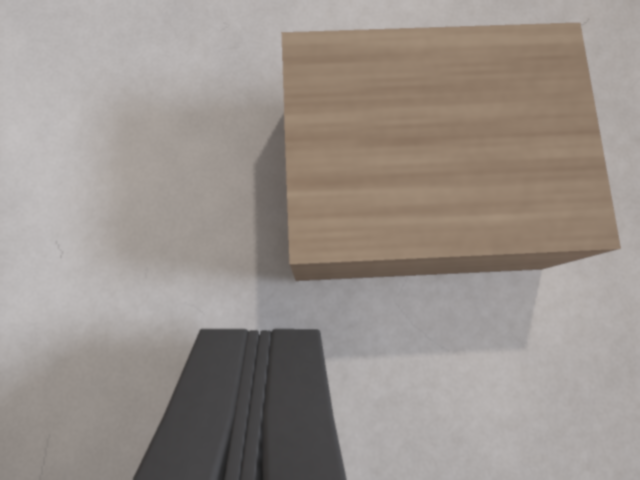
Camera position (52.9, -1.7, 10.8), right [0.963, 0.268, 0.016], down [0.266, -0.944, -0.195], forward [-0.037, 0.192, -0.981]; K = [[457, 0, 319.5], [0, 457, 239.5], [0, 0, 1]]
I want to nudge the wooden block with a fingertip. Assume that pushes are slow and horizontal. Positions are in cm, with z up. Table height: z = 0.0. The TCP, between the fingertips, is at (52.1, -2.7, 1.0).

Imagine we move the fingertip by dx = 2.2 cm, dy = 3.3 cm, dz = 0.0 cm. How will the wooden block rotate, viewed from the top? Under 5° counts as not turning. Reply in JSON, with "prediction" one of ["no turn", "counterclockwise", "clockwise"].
{"prediction": "no turn"}
